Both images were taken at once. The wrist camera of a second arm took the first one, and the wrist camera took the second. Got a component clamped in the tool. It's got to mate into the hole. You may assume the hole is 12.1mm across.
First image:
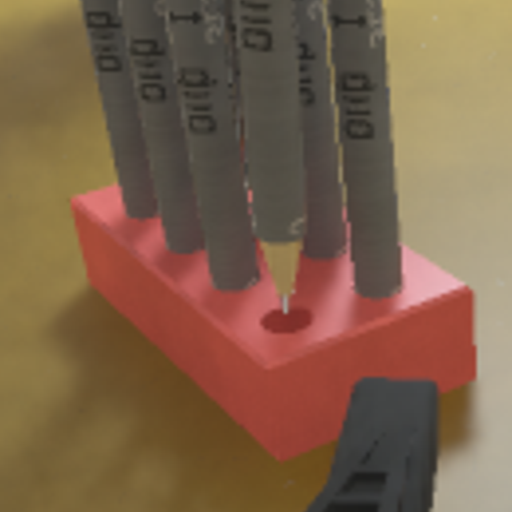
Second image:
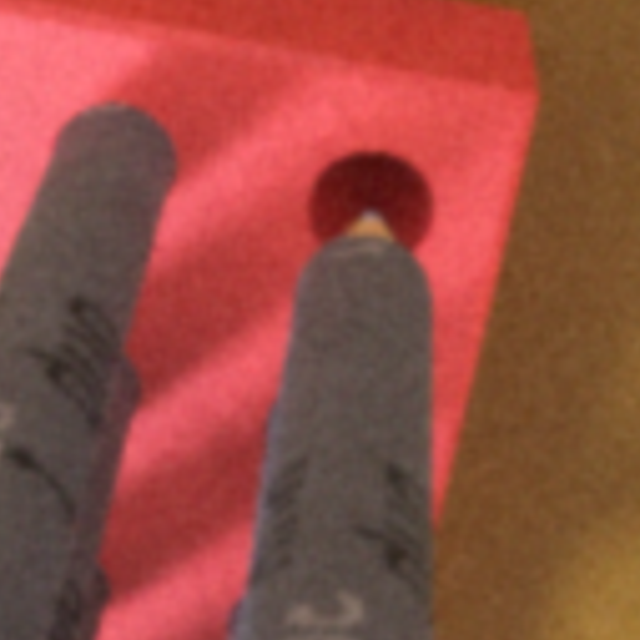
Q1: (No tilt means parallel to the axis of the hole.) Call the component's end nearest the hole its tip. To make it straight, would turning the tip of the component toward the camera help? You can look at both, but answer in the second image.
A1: Yes

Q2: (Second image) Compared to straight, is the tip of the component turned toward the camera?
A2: No
